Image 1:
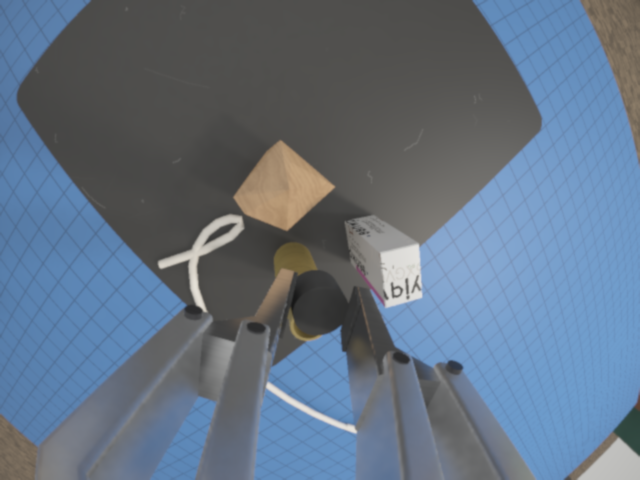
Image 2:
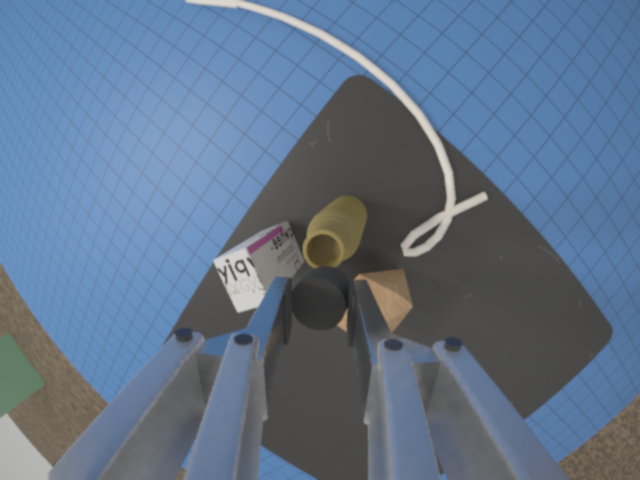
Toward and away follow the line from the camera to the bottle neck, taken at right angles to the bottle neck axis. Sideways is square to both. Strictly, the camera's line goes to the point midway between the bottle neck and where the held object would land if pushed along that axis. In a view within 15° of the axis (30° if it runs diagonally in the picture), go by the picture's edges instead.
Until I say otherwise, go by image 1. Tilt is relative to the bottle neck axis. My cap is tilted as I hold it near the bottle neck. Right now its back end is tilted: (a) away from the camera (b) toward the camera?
a
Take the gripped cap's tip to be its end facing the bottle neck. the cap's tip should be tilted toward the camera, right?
no
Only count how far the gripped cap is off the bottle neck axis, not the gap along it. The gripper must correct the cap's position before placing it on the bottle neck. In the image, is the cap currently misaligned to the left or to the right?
To the right
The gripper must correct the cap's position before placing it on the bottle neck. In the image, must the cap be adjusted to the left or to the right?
To the left
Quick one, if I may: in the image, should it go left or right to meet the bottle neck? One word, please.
left
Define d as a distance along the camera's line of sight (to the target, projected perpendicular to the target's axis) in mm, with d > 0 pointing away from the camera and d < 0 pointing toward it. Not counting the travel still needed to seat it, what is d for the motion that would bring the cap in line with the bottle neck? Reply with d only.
15.5
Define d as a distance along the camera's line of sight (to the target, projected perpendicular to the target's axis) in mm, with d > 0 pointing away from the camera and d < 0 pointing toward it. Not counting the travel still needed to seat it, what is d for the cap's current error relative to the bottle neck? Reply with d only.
-15.5
